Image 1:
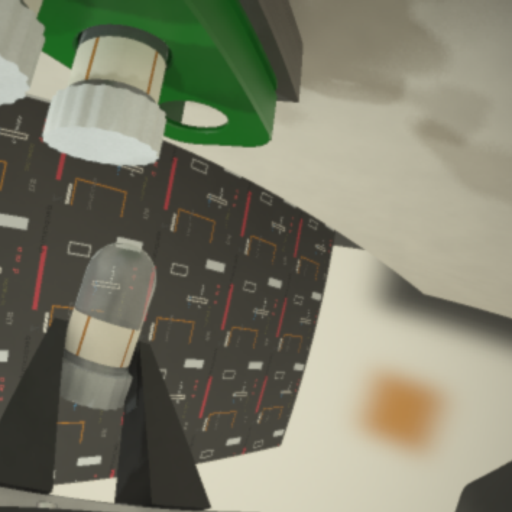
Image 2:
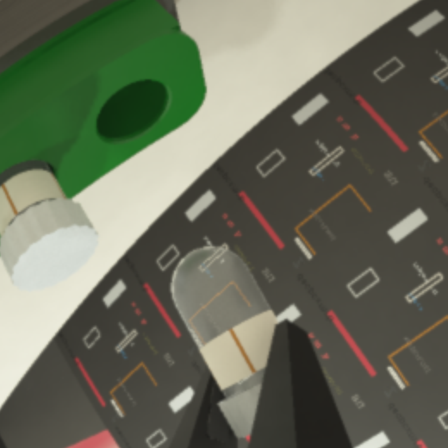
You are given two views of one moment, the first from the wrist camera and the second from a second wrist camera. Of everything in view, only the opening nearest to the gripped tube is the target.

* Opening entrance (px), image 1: [191, 118]
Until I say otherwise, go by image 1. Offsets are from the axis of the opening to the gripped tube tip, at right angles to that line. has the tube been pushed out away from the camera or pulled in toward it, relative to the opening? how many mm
pulled in toward the camera, 4.2 mm
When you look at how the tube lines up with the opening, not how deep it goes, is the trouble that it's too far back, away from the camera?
No
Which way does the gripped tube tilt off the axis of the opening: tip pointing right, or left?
Right
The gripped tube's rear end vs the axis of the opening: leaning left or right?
Left
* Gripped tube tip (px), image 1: [132, 245]
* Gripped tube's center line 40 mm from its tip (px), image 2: [255, 365]
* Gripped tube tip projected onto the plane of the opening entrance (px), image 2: [116, 141]
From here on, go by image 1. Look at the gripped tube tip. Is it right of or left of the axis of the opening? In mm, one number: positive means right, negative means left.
-12.4
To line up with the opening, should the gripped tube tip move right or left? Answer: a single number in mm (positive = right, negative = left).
12.4
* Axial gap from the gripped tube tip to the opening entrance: 54.1 mm
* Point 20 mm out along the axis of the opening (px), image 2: [161, 149]
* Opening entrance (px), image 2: [134, 112]
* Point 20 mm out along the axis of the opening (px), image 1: [182, 164]
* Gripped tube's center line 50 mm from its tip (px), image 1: [89, 375]
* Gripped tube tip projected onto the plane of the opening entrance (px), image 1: [159, 107]
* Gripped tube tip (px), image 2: [193, 253]
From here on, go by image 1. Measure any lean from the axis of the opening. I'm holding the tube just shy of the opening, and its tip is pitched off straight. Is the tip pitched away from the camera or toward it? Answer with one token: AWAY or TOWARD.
AWAY
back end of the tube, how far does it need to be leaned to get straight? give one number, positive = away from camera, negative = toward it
+2°
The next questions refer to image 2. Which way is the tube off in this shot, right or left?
It's off to the left.
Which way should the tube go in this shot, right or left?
It should go right.
